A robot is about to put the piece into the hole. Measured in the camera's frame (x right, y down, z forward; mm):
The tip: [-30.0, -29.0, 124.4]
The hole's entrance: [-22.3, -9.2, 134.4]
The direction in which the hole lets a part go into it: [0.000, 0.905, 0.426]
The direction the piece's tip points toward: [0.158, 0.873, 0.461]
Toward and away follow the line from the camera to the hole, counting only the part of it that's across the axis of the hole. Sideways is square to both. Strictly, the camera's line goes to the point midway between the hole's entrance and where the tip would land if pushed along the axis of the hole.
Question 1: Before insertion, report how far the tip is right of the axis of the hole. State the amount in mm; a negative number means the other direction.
-8
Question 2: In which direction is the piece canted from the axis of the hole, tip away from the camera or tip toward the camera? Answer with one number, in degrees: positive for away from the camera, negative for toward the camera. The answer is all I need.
1
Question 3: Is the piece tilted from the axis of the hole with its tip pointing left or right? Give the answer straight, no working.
Right
